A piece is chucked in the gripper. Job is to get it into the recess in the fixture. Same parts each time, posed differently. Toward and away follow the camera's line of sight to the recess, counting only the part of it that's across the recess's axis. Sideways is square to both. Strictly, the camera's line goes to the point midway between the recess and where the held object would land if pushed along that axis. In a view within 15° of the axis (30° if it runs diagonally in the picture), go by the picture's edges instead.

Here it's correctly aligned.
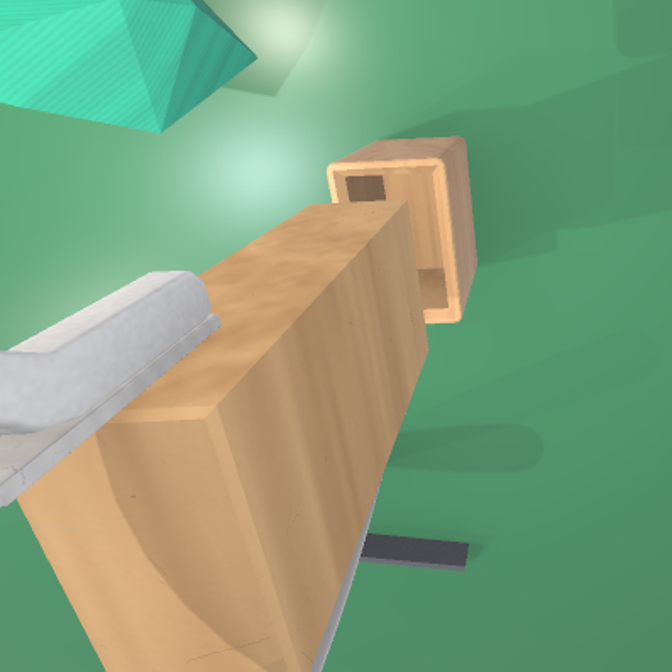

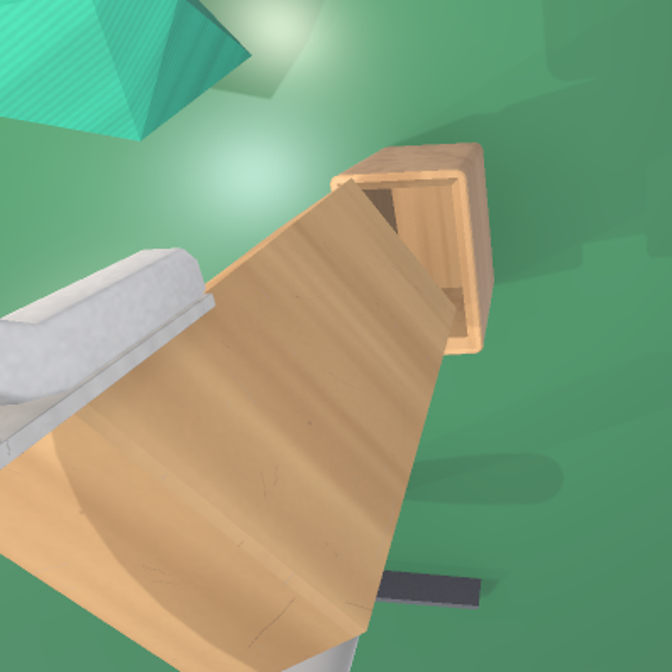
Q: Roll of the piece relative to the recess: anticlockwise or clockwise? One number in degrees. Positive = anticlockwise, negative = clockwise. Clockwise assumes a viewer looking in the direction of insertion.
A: 30

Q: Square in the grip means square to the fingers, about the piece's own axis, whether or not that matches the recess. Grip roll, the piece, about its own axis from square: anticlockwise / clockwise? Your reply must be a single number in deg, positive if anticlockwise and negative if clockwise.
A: 30

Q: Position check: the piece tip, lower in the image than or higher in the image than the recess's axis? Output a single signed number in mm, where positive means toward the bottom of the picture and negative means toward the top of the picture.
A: -2.2

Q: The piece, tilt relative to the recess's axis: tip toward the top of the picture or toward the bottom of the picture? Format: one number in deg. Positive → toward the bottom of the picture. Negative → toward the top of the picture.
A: -2
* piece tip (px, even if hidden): (371, 268)
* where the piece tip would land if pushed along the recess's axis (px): (376, 262)

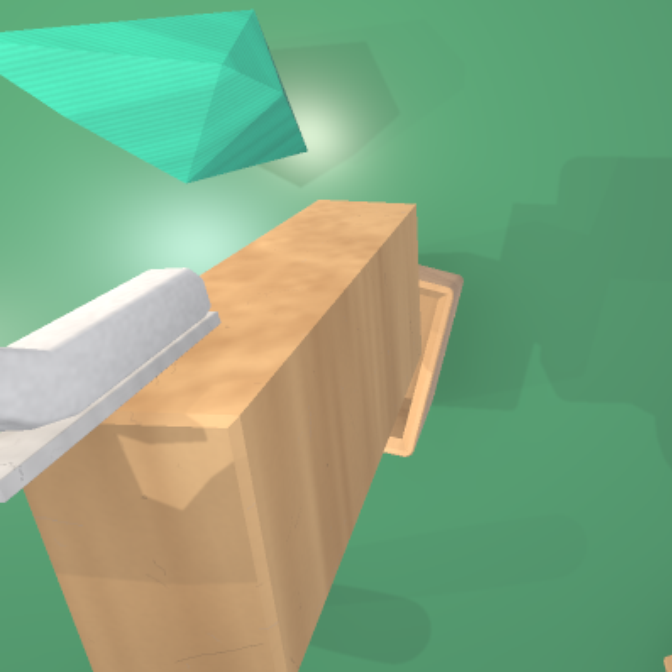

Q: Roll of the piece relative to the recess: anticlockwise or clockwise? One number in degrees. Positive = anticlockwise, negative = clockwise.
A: 13

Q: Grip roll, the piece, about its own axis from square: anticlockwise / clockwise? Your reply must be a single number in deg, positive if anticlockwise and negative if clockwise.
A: -6

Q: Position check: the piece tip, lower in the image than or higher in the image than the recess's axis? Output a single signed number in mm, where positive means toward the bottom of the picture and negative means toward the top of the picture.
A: -21.3

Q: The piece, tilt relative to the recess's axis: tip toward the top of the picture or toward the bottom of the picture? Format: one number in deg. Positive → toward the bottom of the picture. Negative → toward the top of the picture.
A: -18
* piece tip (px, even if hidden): (374, 279)
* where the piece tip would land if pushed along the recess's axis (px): (387, 274)

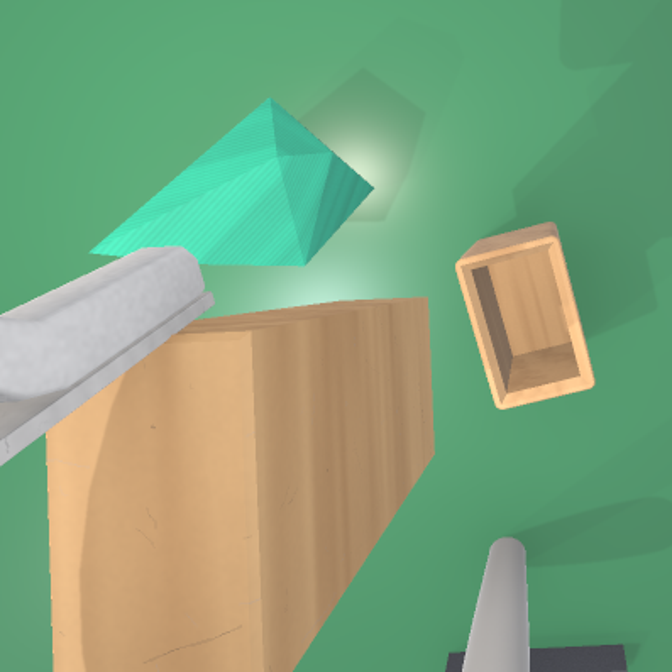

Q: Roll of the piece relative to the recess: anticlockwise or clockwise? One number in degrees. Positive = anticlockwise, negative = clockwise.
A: -12

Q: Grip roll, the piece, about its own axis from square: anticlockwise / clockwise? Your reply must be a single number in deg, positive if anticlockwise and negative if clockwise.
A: 0

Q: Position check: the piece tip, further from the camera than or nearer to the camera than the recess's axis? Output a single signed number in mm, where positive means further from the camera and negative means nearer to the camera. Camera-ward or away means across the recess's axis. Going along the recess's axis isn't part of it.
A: 16.2

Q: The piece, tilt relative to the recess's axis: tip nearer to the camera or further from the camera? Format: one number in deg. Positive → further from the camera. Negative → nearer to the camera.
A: 10
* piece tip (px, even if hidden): (388, 376)
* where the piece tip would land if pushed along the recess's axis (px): (416, 340)

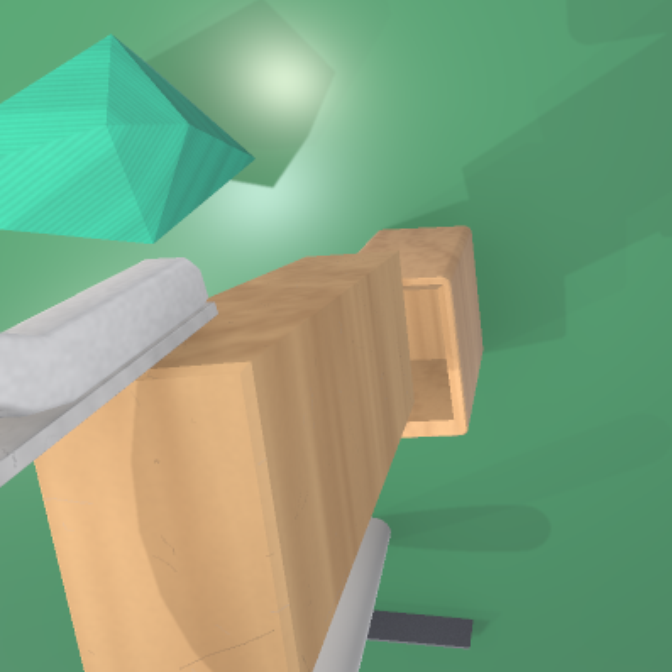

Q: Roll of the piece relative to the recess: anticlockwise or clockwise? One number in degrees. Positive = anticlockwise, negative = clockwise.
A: 0

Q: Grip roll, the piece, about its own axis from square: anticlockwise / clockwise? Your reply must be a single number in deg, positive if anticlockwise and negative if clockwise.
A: 0

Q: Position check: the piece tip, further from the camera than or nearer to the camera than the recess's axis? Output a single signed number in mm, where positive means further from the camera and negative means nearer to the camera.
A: -7.7

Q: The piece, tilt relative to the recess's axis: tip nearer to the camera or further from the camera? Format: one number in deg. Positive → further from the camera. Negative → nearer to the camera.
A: 12
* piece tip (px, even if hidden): (362, 330)
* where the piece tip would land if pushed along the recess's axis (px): (370, 318)

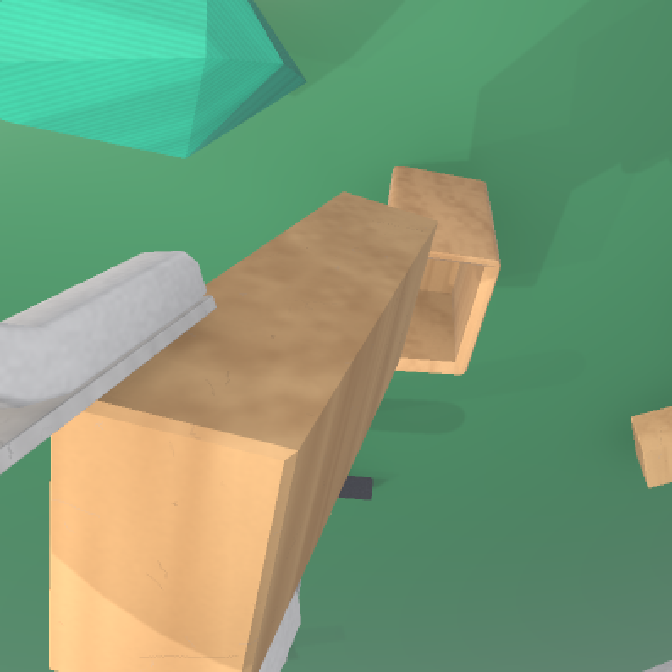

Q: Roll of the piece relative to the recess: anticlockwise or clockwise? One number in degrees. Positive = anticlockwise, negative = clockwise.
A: -3

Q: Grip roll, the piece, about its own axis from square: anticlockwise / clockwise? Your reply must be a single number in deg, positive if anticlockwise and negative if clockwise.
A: -21

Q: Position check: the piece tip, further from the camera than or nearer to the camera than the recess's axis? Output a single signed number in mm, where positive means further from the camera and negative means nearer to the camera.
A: -23.5

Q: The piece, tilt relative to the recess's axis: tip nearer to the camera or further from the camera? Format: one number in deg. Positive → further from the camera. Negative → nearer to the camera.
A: 16
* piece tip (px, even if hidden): (374, 280)
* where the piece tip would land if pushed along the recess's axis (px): (378, 245)
